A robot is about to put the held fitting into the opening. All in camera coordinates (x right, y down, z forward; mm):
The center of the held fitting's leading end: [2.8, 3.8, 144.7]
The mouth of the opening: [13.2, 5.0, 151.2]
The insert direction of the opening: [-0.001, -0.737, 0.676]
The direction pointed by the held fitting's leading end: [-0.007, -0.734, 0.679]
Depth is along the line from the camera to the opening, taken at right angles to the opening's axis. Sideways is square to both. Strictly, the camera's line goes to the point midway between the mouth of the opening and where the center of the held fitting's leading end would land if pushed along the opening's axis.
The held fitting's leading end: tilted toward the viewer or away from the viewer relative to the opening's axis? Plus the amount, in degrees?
0 degrees
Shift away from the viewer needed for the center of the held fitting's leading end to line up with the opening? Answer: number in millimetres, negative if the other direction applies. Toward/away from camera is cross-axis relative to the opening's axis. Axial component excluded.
+6.4
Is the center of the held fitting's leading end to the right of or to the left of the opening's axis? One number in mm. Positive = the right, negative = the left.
-10.0
